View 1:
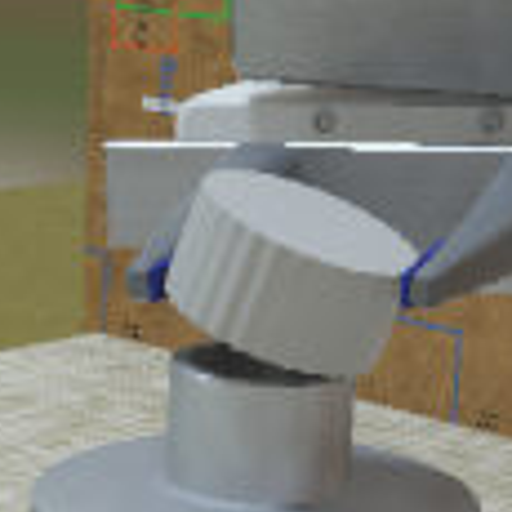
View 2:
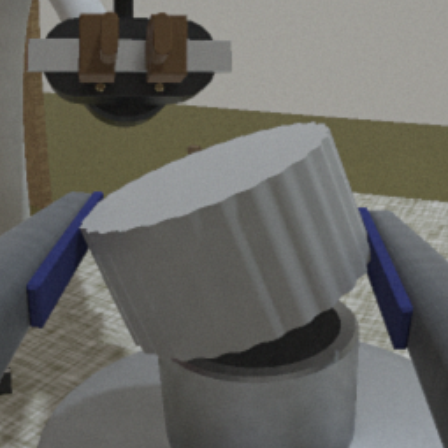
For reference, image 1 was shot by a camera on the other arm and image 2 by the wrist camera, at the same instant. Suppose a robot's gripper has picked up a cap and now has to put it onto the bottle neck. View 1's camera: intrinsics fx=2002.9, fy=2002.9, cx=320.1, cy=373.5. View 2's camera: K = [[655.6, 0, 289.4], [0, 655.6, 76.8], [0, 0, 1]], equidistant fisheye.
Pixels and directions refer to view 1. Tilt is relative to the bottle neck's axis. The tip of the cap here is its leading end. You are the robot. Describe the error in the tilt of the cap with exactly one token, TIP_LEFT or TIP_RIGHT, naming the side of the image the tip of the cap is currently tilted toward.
TIP_LEFT
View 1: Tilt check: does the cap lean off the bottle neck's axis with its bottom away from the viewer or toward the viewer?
away
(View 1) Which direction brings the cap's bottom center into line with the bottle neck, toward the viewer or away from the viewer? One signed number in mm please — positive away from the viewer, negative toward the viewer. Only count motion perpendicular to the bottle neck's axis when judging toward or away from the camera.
-0.6
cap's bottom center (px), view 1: (271, 320)
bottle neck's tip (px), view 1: (262, 359)
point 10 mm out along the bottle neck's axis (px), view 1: (265, 298)
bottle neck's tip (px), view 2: (257, 322)
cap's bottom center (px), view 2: (249, 287)
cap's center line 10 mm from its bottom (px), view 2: (223, 224)
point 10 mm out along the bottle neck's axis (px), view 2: (255, 260)
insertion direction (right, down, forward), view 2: [0.00, 0.99, 0.15]
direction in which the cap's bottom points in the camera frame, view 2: [0.34, 0.93, 0.11]
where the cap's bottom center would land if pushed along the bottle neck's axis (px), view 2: (251, 325)
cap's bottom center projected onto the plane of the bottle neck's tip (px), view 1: (269, 359)
